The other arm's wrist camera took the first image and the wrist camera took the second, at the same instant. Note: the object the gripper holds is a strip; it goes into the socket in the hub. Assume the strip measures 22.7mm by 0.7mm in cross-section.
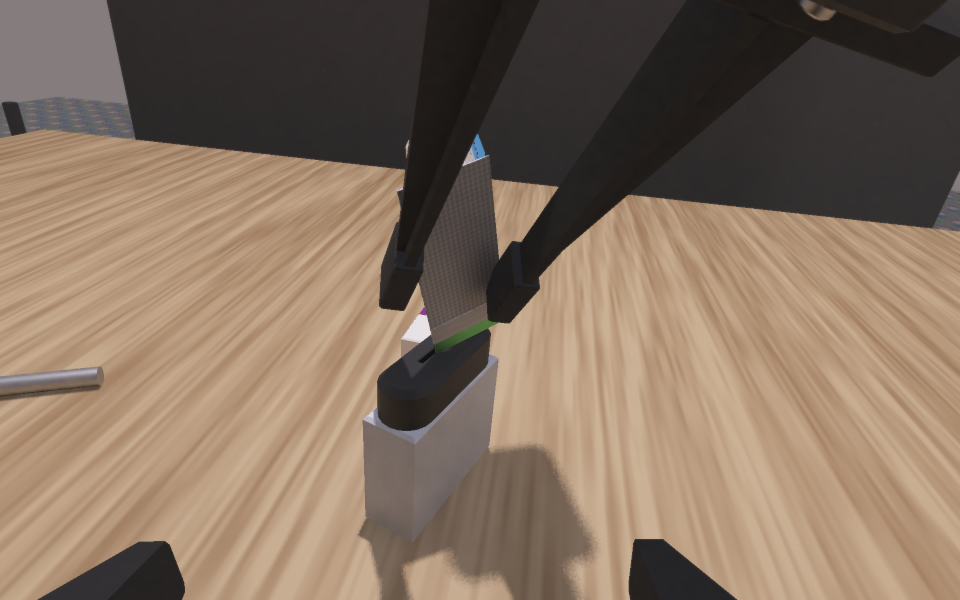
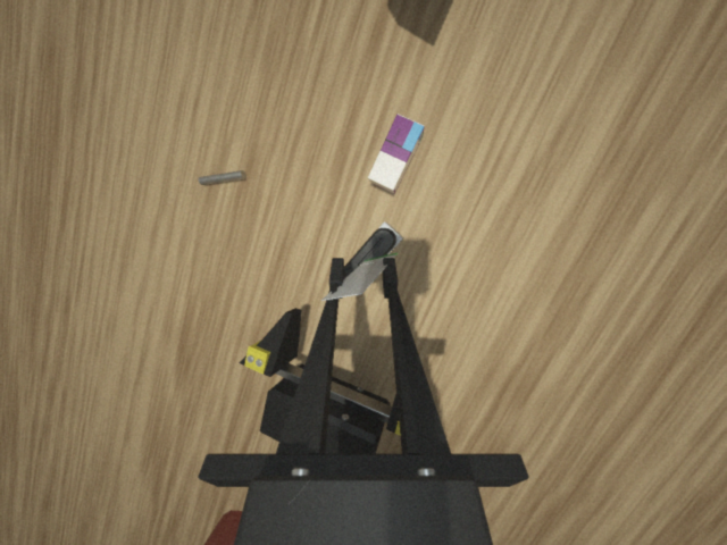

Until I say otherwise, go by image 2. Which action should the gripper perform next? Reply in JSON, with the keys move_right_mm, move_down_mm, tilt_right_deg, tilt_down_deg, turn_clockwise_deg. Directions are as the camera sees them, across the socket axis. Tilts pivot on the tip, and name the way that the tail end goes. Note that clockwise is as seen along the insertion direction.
{"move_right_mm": -7.5, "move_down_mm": -2.5, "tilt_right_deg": 13, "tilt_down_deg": -15, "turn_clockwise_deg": -32}
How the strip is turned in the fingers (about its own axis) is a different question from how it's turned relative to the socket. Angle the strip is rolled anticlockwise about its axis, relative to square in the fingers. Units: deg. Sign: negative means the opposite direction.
22
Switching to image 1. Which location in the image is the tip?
(471, 335)
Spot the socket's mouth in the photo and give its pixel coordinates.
(443, 342)
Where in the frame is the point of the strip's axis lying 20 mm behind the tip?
(462, 285)
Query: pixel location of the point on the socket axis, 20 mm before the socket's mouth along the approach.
(446, 281)
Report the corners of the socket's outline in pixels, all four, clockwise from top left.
(417, 360), (461, 325), (465, 326), (422, 362)
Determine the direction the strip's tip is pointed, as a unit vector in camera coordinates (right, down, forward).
[0.10, 0.71, 0.69]
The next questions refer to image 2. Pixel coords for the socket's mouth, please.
(370, 252)
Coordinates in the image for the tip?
(381, 256)
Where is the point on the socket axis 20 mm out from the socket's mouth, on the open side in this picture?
(364, 254)
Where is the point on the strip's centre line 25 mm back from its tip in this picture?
(365, 272)
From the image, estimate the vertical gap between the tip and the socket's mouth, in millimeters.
4
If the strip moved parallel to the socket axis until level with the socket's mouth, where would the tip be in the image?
(381, 256)
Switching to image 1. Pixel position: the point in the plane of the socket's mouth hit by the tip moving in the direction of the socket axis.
(470, 346)
